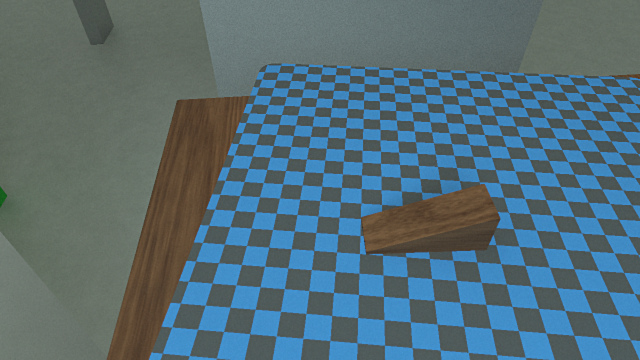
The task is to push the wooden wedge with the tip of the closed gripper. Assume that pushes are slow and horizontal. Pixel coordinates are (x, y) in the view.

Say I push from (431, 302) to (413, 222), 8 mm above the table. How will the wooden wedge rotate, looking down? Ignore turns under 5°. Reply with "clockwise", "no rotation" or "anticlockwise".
clockwise
